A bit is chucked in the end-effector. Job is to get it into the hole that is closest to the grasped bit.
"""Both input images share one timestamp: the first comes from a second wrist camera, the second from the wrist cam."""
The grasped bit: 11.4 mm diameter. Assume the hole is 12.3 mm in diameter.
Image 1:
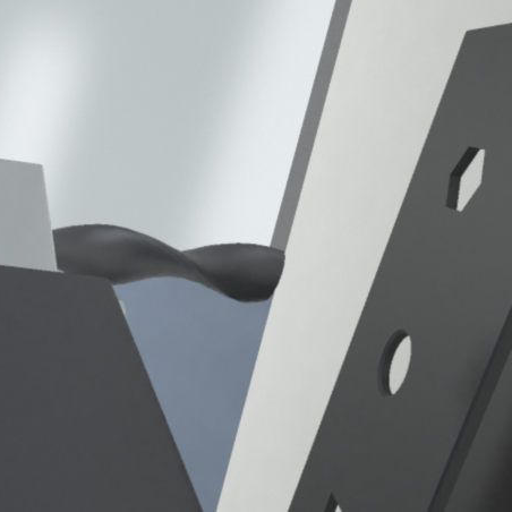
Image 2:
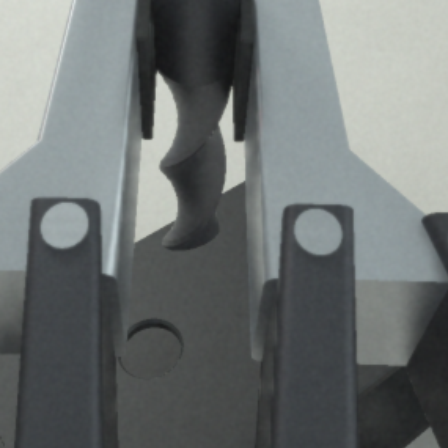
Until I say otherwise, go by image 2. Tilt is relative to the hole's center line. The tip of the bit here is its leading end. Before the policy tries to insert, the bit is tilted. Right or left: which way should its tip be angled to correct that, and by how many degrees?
Right, 3 degrees
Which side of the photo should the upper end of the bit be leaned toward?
The left.
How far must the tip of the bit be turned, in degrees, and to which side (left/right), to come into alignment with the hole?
3 degrees, right
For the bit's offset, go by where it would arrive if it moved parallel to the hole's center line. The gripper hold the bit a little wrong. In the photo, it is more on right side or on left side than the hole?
Right side
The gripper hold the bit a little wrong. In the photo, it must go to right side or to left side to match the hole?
Left side
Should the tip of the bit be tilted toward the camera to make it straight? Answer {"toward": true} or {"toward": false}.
{"toward": true}
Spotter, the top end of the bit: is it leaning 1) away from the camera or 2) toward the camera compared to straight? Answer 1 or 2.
2
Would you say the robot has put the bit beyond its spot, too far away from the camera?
Yes
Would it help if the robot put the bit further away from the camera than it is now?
No
